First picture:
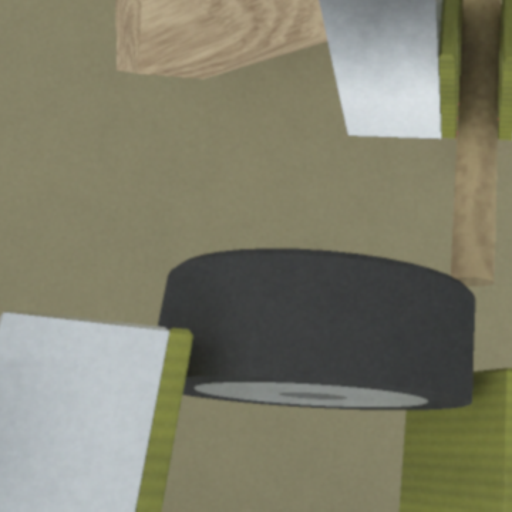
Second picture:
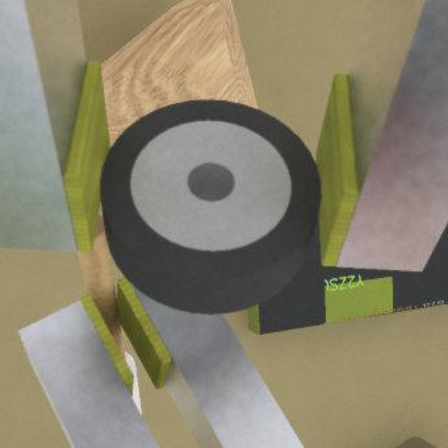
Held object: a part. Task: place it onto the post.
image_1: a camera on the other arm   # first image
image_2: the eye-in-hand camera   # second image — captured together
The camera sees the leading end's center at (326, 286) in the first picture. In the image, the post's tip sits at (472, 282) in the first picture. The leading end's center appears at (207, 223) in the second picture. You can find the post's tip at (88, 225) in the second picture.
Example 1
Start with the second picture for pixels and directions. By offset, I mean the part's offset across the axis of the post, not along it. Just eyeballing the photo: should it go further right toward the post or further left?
It should go further left.
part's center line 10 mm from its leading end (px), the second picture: (210, 189)
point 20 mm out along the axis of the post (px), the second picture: (75, 153)
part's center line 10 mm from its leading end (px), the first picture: (315, 375)
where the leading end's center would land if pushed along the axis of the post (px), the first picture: (329, 254)
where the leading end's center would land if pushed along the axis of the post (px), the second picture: (207, 235)
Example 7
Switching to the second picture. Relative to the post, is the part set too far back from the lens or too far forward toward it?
Too far forward toward the lens, 3.9 mm.
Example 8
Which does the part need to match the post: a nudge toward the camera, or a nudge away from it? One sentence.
It needs a nudge away from the camera.
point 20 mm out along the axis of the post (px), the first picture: (466, 445)
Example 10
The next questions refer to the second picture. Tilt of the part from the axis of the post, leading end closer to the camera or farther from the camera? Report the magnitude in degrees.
farther, 1°
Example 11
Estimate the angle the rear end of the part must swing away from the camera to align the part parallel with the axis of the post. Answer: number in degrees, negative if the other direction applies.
1
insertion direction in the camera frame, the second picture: [-0.02, 0.57, 0.82]
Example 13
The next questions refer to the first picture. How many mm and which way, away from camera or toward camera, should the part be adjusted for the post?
10.9 mm away from the camera.
